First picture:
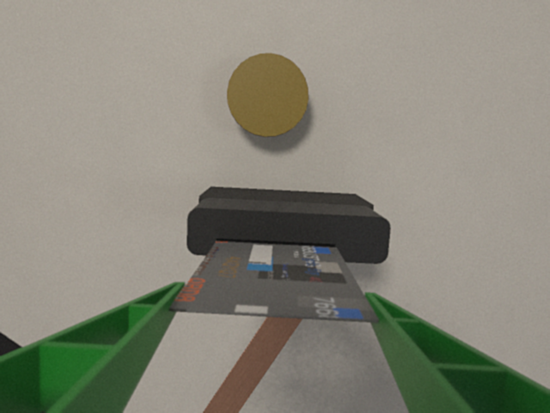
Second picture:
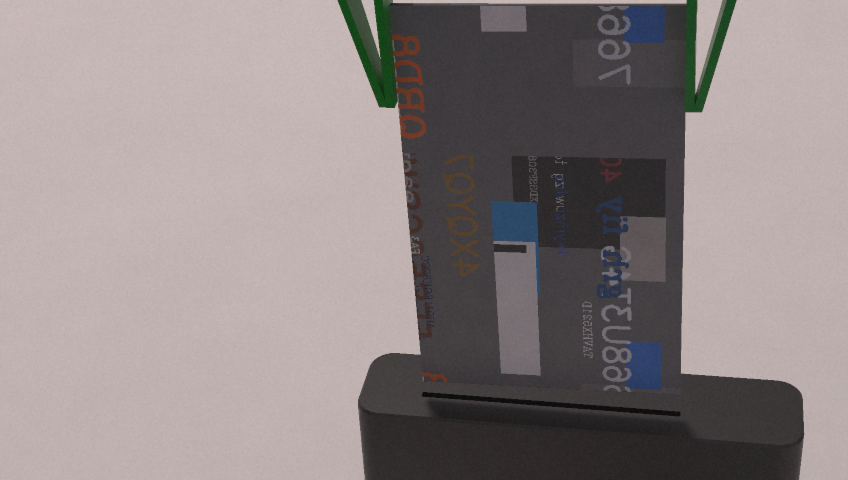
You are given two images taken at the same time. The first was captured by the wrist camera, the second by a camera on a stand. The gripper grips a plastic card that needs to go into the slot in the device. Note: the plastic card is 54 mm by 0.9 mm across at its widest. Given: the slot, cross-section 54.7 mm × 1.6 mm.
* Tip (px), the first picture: (276, 245)
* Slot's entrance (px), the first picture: (275, 242)
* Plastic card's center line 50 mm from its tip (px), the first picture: (275, 276)
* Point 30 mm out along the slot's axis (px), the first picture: (277, 260)
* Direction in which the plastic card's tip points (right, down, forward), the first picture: [0.01, -0.12, 0.99]
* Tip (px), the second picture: (549, 387)
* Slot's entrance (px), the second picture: (549, 404)
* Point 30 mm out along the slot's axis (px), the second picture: (548, 287)
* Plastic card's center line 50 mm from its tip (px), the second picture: (541, 178)
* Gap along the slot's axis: 4.7 mm
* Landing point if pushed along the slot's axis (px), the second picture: (549, 404)
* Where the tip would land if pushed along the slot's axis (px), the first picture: (276, 243)
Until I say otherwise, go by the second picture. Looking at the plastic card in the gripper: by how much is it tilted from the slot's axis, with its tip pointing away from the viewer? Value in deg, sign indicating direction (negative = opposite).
-1
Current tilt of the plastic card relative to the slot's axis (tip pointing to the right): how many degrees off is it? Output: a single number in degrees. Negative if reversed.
1
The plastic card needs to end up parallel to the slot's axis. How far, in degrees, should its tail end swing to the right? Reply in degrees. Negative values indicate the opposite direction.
1
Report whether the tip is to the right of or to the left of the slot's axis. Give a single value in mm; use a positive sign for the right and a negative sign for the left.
0.1
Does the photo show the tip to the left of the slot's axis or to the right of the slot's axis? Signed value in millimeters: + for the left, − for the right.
-0.1
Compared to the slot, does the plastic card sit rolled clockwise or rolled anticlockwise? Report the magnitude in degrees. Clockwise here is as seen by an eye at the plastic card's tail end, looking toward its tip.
0°
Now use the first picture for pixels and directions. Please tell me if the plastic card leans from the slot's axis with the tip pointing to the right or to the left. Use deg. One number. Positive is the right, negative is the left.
2
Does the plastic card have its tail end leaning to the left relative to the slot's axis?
Yes
